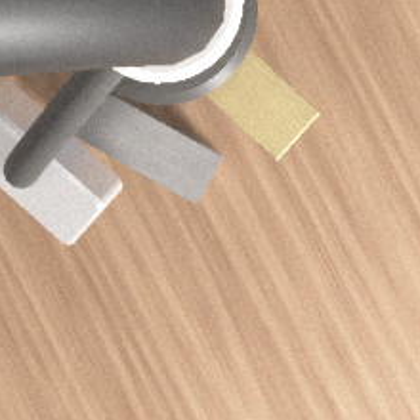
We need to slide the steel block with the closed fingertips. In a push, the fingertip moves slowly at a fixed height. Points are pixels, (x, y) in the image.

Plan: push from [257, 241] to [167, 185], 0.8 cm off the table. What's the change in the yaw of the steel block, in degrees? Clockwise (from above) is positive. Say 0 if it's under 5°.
11
